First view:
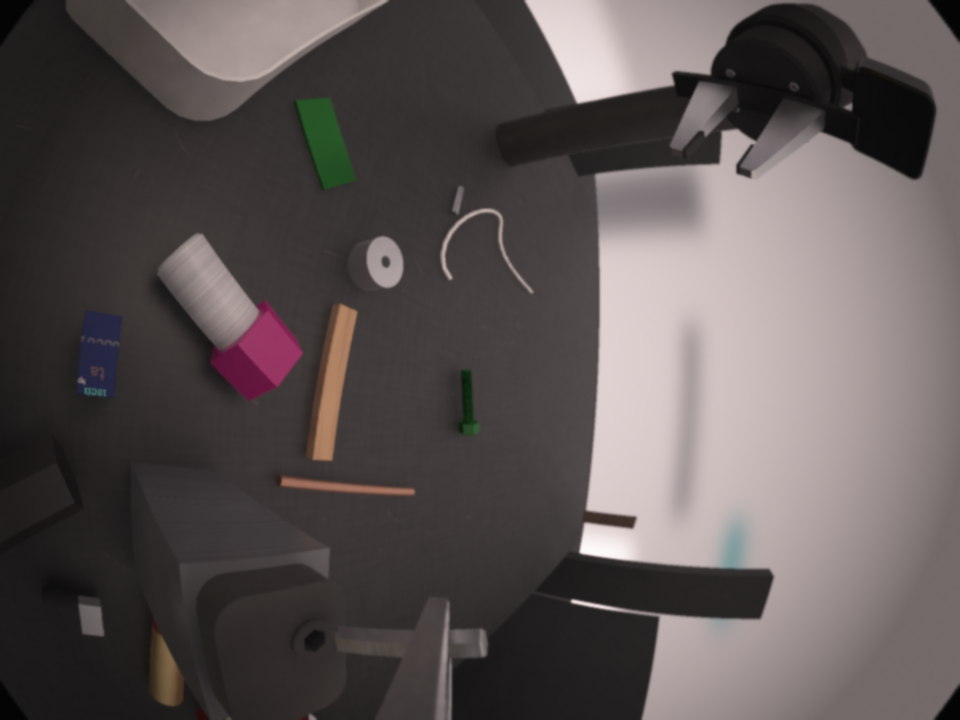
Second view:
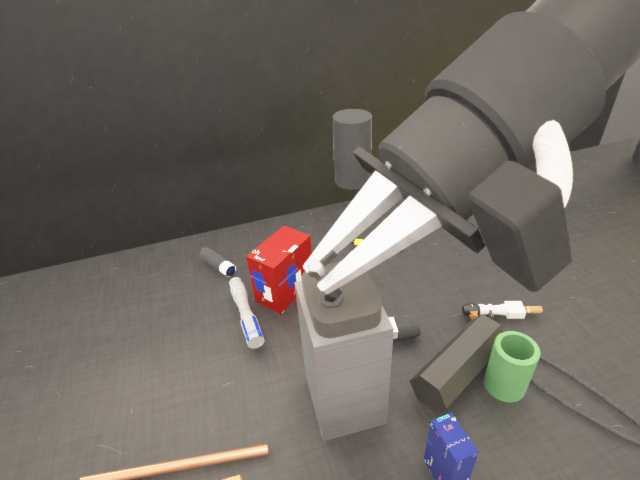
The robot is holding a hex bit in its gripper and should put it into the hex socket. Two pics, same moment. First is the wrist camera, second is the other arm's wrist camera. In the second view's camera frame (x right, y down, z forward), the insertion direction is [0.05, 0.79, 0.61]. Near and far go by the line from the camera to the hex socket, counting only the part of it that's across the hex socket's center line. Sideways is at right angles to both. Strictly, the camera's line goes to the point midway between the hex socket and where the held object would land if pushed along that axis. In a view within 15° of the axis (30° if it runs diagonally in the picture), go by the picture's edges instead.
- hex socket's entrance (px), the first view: x=314, y=641
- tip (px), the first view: x=340, y=638
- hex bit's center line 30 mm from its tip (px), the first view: x=455, y=644
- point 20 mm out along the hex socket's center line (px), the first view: x=363, y=676
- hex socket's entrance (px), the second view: x=330, y=297
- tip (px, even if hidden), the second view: x=336, y=292
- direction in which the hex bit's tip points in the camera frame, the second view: [0.33, 0.48, 0.81]
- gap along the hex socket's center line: 1.3 cm
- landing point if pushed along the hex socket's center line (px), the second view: x=336, y=307
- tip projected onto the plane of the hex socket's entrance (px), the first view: x=310, y=616
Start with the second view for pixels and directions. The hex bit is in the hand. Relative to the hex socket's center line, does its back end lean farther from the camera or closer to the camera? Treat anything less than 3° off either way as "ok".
closer
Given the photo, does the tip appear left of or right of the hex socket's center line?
right
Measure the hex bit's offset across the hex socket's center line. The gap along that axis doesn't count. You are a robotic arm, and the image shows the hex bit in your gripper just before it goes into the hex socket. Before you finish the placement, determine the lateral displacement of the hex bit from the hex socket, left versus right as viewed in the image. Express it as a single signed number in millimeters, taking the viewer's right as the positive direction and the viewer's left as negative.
+3 mm
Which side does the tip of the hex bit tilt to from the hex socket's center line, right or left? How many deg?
right, 17.3°
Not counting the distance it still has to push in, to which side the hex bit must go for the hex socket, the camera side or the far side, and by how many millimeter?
To the far side, 9 mm.
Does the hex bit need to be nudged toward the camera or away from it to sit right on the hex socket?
Away from it
